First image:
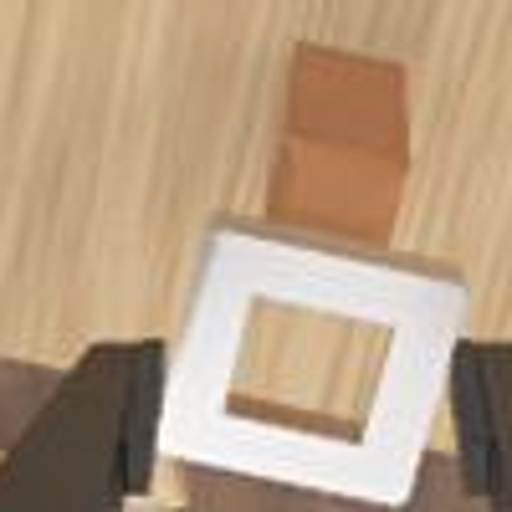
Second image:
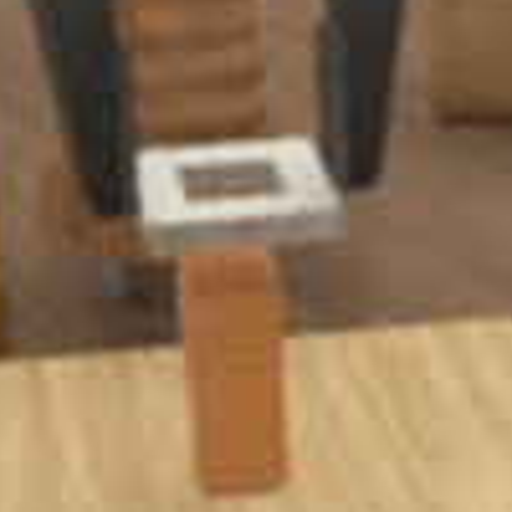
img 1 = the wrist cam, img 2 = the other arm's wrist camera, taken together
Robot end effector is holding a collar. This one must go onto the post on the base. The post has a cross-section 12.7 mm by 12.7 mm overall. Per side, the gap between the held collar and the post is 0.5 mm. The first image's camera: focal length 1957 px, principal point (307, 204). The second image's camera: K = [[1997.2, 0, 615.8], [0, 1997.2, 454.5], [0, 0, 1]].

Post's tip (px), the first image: (332, 217)
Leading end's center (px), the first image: (310, 346)
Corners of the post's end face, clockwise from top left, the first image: (298, 167), (386, 187), (365, 267), (278, 248)
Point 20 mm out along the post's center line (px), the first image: (328, 305)
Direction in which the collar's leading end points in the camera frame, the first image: [0.06, -0.44, 0.89]
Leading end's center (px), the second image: (234, 211)
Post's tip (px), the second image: (226, 253)
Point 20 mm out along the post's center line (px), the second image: (218, 113)
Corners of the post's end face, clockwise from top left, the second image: (191, 246), (253, 241), (262, 261), (198, 266)
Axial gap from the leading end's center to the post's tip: 9.3 mm
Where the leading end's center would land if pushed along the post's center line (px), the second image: (237, 276)
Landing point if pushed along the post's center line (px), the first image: (312, 305)

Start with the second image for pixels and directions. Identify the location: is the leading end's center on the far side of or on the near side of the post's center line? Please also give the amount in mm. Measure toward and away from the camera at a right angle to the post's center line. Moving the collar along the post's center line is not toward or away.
9.5 mm to the near side

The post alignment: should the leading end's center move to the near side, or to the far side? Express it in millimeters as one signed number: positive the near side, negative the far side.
-9.5

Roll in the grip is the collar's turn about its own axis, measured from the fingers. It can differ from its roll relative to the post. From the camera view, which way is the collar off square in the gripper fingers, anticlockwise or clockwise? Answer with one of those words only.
clockwise

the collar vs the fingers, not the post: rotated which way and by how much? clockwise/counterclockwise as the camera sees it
clockwise, 13°

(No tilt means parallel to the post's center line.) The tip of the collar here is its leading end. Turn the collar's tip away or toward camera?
toward

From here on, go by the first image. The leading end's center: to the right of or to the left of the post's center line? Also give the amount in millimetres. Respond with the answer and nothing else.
1.5 mm left

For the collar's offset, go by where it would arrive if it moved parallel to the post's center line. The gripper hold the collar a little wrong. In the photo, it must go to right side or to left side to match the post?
Right side
